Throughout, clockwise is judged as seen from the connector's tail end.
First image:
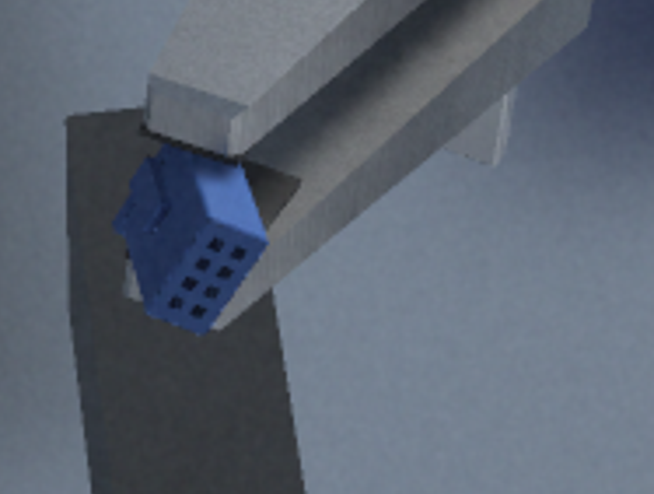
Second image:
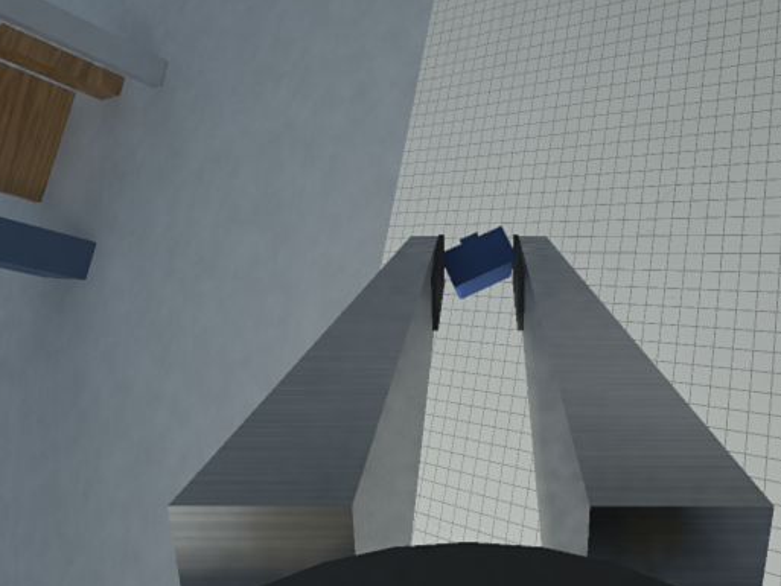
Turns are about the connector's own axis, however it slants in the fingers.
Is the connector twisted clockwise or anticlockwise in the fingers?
anticlockwise
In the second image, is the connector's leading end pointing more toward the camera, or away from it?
away
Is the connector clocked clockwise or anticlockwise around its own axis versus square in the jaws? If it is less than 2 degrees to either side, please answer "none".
anticlockwise
